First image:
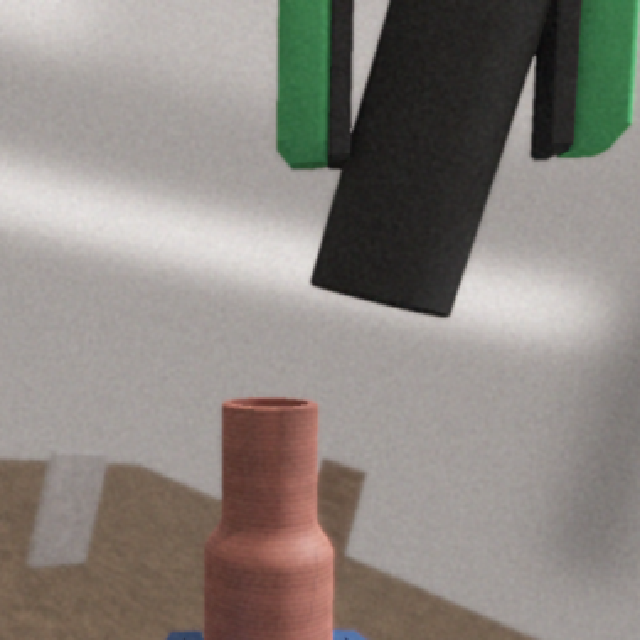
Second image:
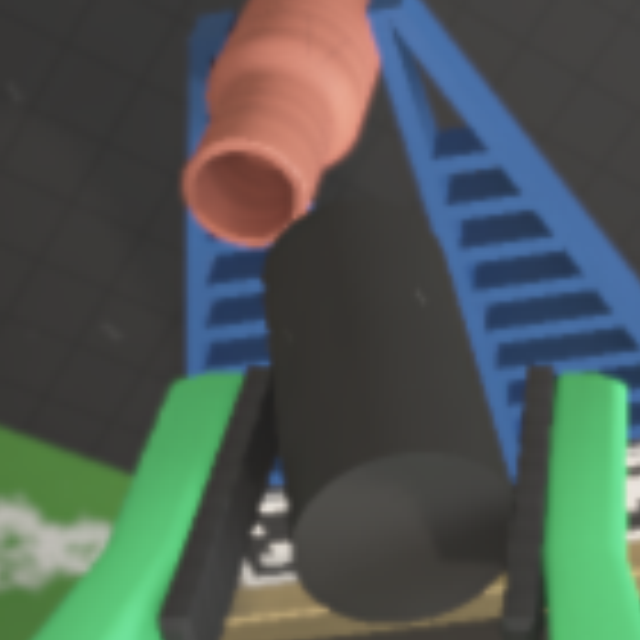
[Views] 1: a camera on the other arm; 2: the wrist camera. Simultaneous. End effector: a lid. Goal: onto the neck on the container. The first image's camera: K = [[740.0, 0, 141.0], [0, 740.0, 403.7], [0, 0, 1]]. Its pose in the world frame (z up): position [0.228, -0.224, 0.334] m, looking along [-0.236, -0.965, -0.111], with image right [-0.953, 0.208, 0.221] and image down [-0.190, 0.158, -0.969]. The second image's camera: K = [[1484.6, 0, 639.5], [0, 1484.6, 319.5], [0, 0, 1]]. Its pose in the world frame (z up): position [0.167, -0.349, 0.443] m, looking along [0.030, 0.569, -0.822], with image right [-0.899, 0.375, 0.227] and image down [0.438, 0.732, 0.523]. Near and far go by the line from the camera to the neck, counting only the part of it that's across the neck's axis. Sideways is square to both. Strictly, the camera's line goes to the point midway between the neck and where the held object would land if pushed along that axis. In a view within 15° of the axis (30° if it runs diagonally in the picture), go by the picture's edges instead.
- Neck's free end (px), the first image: (269, 402)
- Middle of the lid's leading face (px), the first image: (377, 302)
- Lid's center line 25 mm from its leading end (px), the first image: (453, 48)
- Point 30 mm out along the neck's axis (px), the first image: (272, 113)
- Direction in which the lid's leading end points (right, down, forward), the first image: [-0.24, 0.96, 0.17]
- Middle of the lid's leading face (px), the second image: (355, 275)
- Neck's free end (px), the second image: (245, 195)
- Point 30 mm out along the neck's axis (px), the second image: (147, 421)
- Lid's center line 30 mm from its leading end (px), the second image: (407, 537)
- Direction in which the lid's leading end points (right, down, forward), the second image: [-0.26, -0.57, 0.78]
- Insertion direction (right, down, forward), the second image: [0.00, -0.57, 0.82]
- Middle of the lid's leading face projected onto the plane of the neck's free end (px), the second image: (375, 206)
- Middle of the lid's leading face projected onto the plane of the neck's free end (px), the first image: (374, 404)

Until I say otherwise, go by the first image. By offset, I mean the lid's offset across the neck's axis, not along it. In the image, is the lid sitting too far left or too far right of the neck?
Right

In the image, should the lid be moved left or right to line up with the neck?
Left

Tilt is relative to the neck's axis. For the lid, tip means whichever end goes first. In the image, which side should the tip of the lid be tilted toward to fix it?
Right

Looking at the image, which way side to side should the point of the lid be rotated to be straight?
Right
